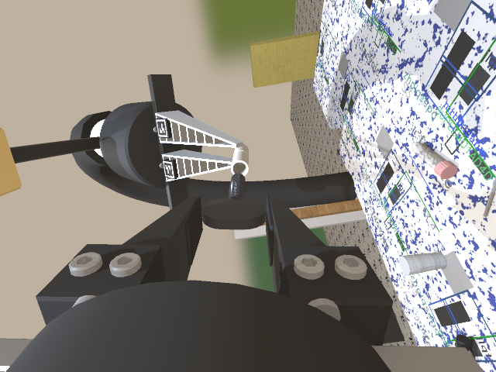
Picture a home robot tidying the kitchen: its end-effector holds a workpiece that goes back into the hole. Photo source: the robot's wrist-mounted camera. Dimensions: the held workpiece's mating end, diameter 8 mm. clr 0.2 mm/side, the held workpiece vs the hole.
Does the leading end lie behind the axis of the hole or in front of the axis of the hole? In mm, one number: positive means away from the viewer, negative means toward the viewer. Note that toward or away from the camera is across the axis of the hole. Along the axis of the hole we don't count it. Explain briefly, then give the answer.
Leading end at (238, 179), hole at (239, 168)
Gap along the axis ≈ 19.1 mm
Pushed straight in, it lands at (239, 168)
Its miss has a component of 0.0 px toward the viewer
Scale that way ≈ 1.55 px/mm
Offset = 0.0 / 1.55 = 0.0 mm
Answer: 0.0
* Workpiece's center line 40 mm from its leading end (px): (234, 213)
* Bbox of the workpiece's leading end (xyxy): [231, 173, 245, 185]
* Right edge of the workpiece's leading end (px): (245, 180)
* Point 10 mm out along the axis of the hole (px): (238, 174)
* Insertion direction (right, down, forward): [0.03, -0.36, 0.93]
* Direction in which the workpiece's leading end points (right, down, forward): [0.03, -0.36, 0.93]
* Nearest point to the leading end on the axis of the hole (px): (238, 179)
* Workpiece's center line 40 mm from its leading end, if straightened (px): (234, 213)
